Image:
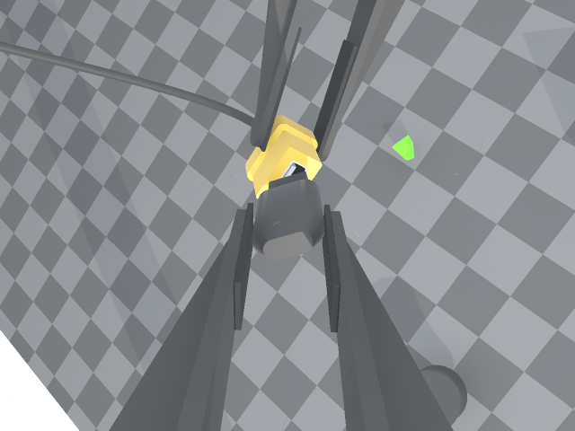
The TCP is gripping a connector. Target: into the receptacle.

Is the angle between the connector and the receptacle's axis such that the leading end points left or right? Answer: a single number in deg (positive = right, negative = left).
7
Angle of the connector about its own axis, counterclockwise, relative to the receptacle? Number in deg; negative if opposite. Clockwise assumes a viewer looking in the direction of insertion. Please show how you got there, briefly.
Across its leading end, its midline runs from [270, 188] to [307, 177]
Matched to the receptacle, that would run from [279, 197] to [299, 167]
So it's rolled about 40° clockwise
So: -40
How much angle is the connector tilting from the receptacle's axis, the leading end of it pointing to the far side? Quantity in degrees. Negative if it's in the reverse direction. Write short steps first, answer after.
If it were straight, the connector would be seen about 30° from end-on
It's seen about 22° from end-on
Its tail end leans 30 - 22 = 8° to the near side, so its leading end points to the far side
So: 8
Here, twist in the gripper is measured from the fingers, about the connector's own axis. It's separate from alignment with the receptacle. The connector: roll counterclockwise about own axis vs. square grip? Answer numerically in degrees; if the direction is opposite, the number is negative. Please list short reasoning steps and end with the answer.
Across its leading end, its midline runs from [270, 188] to [307, 177]
Square in the fingers, that would run from [269, 182] to [308, 183]
So it's rolled about 19° counterclockwise
So: 19
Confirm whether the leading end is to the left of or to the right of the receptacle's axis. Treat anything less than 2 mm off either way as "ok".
ok
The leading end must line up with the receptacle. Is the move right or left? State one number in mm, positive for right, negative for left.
0.0
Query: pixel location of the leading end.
[289, 182]
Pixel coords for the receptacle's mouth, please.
[288, 181]
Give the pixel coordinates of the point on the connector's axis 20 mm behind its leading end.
[288, 209]
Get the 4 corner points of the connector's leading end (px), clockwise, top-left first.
[268, 181], [305, 170], [310, 183], [273, 194]
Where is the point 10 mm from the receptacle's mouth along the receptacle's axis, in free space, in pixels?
[293, 196]
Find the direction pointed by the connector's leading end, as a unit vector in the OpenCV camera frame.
[0.01, -0.42, 0.91]
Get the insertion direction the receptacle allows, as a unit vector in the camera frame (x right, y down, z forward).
[-0.14, -0.52, 0.84]
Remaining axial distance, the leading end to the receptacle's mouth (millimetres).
1.1 mm
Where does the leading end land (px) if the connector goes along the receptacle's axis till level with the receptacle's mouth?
[288, 180]
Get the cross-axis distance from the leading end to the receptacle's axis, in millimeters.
0.0
